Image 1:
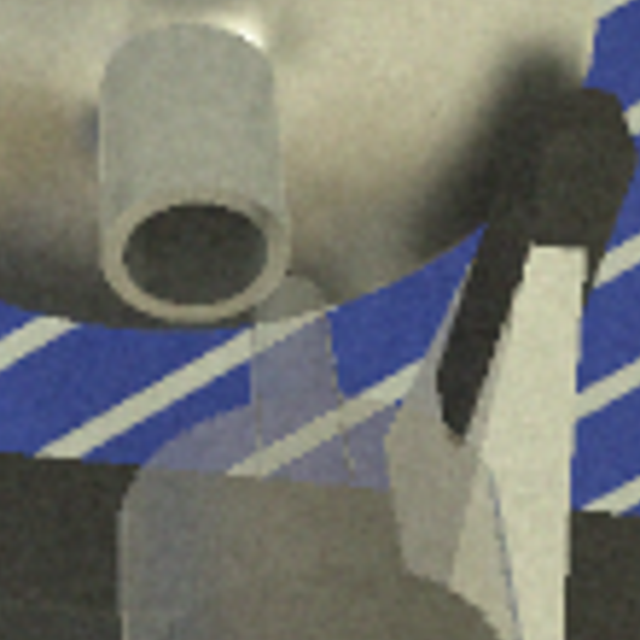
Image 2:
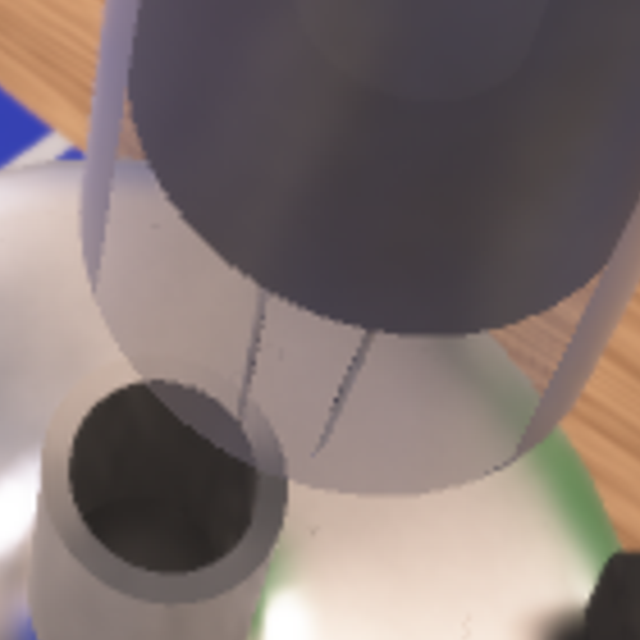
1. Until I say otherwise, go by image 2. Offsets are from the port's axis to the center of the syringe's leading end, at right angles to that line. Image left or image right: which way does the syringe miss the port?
Image right

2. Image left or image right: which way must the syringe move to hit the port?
Image left

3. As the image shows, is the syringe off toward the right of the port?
Yes

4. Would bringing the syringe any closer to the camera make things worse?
No

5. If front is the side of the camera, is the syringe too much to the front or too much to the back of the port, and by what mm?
Too much to the back, 2.8 mm.
